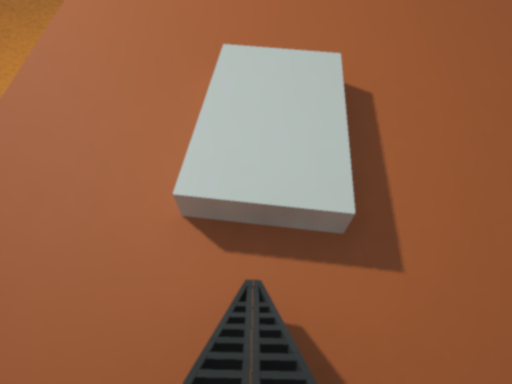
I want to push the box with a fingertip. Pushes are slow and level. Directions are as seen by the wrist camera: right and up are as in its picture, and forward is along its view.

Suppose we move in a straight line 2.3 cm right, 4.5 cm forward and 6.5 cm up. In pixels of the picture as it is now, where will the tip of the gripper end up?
[290, 159]

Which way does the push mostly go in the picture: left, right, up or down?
up

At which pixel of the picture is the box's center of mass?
[272, 122]

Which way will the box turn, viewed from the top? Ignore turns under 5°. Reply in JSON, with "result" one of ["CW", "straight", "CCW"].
{"result": "CCW"}

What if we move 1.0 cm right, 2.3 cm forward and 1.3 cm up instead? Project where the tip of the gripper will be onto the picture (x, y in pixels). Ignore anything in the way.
[271, 250]

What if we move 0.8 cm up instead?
[252, 272]
